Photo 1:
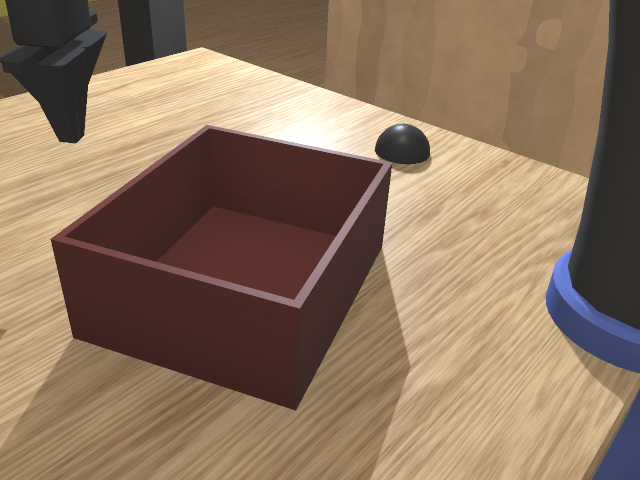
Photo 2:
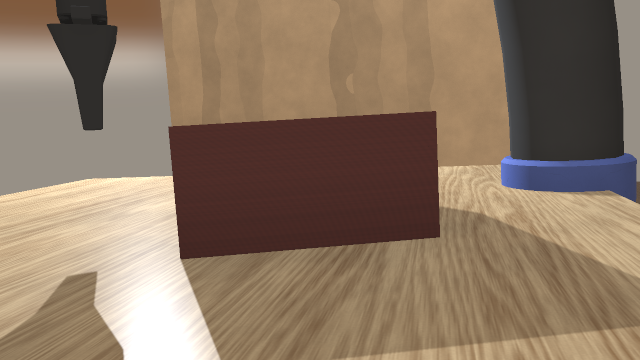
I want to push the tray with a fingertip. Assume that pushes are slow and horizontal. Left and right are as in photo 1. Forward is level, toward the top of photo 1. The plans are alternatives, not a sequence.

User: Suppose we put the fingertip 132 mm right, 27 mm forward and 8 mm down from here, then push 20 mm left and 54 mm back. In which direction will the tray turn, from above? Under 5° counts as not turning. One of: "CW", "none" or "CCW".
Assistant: none

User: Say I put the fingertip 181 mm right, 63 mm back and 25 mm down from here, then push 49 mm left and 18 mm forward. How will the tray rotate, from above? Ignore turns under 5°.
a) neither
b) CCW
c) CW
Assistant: b

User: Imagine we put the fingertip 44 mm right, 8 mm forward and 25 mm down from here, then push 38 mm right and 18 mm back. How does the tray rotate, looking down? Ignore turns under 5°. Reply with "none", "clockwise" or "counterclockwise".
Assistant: clockwise

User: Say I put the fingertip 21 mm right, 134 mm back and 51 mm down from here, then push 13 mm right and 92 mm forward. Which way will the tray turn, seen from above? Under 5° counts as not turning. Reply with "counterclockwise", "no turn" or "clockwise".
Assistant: clockwise

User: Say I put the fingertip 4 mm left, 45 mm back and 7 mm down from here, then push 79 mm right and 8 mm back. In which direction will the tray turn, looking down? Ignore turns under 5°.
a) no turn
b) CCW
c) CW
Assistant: a

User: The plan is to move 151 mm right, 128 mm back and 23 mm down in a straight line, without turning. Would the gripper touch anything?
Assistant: Yes

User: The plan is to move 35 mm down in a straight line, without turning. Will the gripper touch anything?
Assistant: No
